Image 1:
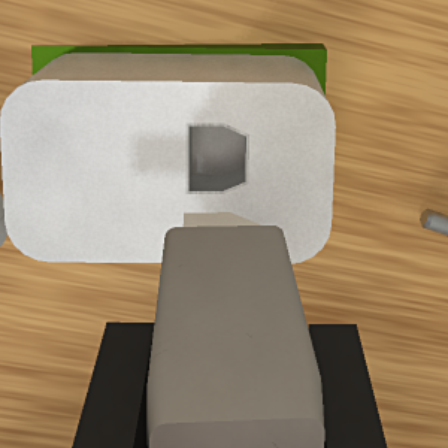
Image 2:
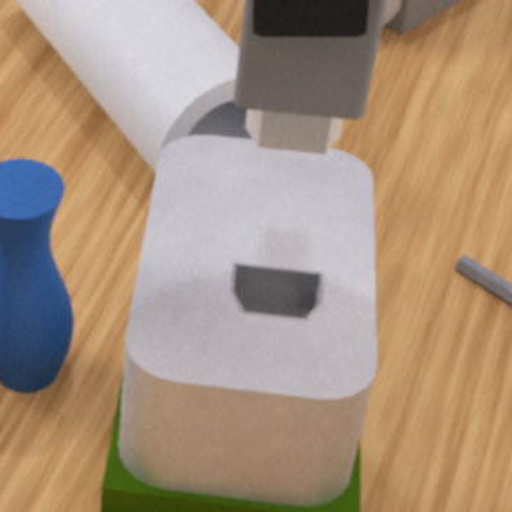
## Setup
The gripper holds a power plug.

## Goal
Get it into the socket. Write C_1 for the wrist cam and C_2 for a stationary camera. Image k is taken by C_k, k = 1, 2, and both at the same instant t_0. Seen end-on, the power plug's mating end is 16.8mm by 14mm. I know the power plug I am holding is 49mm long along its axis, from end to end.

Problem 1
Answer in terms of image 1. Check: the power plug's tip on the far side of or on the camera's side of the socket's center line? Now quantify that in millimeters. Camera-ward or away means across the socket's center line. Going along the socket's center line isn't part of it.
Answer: 1.8 mm to the far side
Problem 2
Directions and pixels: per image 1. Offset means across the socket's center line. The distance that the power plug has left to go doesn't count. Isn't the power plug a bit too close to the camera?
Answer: No
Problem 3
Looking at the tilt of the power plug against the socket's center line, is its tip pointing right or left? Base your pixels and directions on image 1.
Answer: left
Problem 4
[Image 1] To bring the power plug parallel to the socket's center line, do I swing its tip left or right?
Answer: right
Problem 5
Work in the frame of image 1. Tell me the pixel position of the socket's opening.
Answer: [217, 158]
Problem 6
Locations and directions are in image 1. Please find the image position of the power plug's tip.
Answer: [222, 254]
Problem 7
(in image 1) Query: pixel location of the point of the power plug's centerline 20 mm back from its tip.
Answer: [226, 326]
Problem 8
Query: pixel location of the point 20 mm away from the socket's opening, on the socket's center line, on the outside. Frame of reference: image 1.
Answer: [214, 195]
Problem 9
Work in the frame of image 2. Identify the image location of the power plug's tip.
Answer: [292, 128]
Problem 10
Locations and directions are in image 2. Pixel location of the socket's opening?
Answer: [276, 291]
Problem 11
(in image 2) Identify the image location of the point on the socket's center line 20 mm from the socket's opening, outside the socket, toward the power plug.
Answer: [289, 212]
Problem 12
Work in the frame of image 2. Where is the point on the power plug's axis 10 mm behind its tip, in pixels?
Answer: [300, 81]
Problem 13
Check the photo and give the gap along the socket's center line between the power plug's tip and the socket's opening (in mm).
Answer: 40.2
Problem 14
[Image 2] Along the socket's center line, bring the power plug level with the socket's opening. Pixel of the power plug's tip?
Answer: [266, 297]
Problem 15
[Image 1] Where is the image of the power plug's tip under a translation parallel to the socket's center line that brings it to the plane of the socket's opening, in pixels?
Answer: [226, 166]
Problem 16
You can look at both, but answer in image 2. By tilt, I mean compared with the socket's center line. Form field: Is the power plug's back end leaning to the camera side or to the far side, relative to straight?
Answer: The back end leans 3° to the camera side.
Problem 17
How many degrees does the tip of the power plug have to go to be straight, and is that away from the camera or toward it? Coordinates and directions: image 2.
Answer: 3°, toward the camera
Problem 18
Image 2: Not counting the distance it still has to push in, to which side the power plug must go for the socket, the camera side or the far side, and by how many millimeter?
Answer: To the far side, 2.3 mm.
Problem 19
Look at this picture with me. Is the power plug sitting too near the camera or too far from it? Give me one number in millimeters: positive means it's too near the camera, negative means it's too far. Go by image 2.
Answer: +2.3 mm
